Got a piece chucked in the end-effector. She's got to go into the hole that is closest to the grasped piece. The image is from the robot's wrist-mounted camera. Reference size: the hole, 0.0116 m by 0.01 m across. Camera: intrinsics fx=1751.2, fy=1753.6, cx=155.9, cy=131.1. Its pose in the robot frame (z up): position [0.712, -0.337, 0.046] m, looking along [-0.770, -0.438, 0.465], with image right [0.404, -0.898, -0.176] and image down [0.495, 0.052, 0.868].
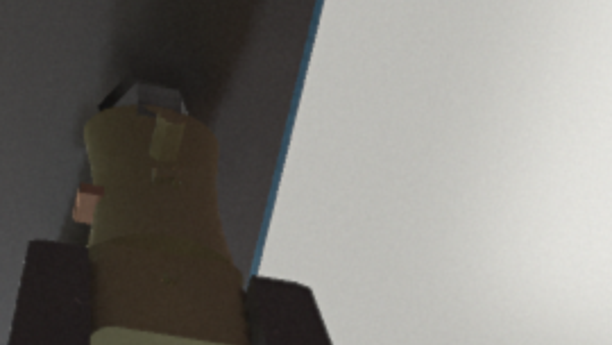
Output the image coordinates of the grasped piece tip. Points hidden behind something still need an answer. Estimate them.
(149, 117)
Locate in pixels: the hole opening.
(140, 114)
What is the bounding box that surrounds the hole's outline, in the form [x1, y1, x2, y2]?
[99, 77, 181, 150]
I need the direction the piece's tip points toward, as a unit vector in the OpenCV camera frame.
[-0.04, -0.46, 0.89]
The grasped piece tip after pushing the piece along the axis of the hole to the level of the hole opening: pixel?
(151, 106)
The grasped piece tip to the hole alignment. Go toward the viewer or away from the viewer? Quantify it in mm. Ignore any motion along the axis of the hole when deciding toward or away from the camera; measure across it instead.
1.4 mm away
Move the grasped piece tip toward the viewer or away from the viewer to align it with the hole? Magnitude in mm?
1.4 mm away
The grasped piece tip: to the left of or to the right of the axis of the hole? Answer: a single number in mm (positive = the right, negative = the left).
1.3
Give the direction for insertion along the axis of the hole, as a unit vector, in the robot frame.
[-0.88, -0.47, 0.00]
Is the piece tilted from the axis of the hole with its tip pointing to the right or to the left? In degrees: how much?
6.3° left
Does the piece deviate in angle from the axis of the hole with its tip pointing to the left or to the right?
left
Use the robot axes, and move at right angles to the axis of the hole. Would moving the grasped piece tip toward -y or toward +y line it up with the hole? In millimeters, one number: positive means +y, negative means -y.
1.1
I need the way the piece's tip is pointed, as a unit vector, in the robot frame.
[-0.93, -0.38, 0.02]
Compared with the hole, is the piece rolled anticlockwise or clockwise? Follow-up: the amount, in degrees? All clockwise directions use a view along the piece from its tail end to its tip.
2.2° clockwise
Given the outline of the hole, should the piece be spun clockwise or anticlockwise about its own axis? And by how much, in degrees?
2.2° anticlockwise
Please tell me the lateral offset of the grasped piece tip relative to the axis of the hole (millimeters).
1.9
